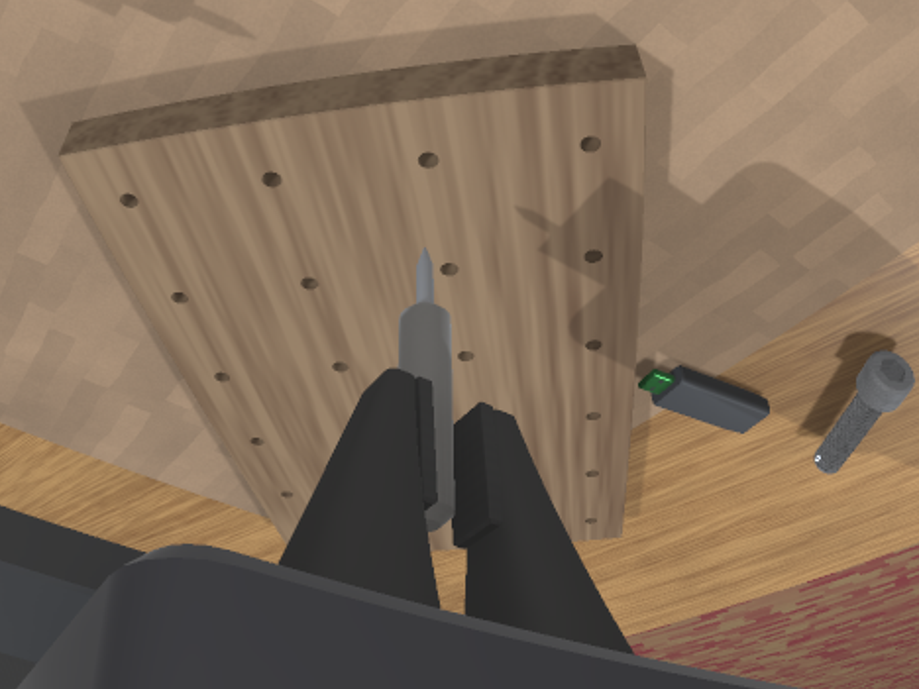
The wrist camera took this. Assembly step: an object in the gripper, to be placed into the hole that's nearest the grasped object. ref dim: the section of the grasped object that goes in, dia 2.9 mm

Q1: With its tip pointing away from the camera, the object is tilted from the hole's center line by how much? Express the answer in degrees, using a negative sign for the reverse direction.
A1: -2
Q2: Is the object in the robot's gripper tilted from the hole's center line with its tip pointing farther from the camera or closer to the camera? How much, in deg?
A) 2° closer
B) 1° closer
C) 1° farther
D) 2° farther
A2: A
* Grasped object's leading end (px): (424, 247)
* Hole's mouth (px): (428, 160)
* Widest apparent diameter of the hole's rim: 21 px
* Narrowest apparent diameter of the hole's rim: 16 px
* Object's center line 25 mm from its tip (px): (425, 364)
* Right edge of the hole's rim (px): (438, 160)
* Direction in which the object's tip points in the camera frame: [0.02, -0.81, 0.58]
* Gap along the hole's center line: 25 mm
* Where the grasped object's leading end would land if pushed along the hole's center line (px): (425, 157)
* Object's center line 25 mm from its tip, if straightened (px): (424, 362)
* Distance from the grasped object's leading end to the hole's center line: 1 mm
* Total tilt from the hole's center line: 2°
